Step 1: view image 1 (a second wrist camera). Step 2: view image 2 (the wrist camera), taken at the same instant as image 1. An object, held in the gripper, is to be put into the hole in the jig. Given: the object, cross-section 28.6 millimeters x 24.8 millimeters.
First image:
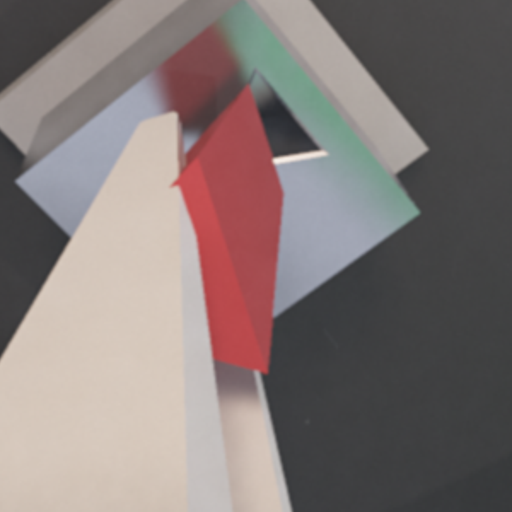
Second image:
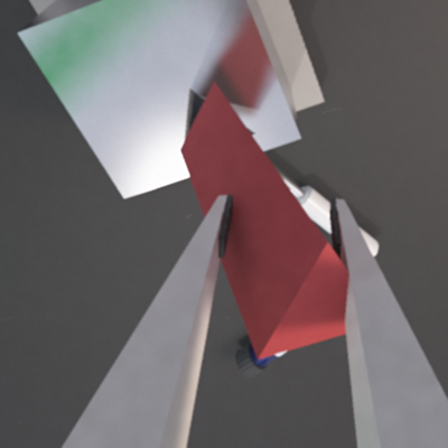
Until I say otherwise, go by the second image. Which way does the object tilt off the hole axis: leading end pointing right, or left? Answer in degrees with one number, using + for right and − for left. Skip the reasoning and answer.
-14.8

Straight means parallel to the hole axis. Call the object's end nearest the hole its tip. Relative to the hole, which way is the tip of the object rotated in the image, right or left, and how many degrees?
Left, 14.8 degrees

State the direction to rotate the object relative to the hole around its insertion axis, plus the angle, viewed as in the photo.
counterclockwise, 20.7°

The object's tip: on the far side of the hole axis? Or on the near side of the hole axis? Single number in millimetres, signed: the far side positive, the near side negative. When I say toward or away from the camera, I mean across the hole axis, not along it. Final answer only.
-8.8

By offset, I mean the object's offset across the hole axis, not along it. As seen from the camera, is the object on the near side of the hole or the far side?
near

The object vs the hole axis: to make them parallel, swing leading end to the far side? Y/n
no

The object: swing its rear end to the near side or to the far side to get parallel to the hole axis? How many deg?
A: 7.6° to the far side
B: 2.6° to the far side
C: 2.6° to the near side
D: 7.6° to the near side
A
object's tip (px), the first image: (234, 147)
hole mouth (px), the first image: (265, 132)
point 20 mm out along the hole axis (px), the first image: (275, 164)
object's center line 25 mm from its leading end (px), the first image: (225, 168)
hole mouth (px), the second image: (209, 127)
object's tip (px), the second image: (216, 124)
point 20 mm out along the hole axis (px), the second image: (206, 155)
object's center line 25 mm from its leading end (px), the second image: (234, 153)
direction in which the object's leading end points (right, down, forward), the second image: [-0.33, -0.37, 0.87]
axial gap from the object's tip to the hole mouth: 11.9 mm
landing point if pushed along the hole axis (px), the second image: (218, 108)
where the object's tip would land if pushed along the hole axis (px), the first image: (230, 130)

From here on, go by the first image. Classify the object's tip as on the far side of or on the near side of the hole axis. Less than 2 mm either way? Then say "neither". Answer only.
near side

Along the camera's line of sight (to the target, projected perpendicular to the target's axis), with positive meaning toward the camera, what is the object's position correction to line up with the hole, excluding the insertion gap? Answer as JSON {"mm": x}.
{"mm": -3.3}
